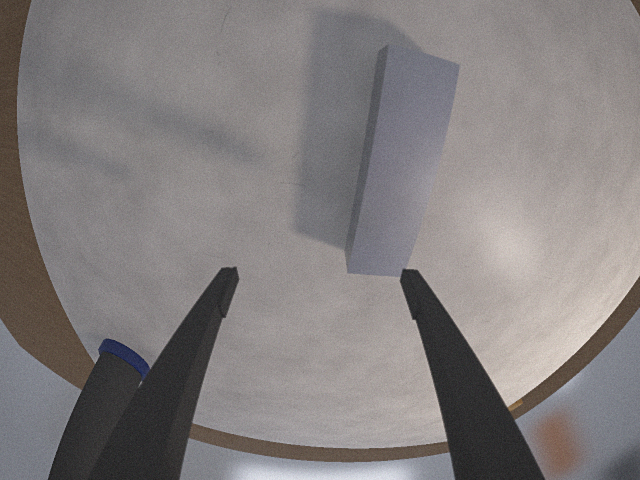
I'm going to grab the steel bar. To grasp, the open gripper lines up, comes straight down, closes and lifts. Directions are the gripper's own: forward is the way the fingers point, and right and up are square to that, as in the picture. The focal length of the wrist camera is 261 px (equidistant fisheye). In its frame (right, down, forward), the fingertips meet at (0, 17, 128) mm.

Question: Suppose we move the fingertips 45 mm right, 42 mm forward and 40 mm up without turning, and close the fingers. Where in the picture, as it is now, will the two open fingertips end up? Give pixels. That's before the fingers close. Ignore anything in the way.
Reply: (326, 170) and (459, 178)

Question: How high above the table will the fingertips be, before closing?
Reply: 14 mm

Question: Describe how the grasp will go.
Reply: It's held firmly, and lifts cleanly.

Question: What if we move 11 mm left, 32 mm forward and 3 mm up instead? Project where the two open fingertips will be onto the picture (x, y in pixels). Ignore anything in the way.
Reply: (234, 234) and (372, 236)

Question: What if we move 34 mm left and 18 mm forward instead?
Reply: (193, 251) and (333, 253)

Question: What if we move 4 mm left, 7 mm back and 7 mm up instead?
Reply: (223, 270) and (398, 272)

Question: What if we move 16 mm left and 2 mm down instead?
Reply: (210, 274) and (369, 278)
